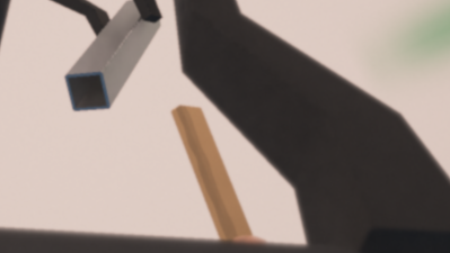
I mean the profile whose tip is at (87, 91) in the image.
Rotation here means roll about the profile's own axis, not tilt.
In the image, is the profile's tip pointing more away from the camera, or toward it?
Toward
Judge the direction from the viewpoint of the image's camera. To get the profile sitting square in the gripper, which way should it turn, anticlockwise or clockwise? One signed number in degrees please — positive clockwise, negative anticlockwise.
-29
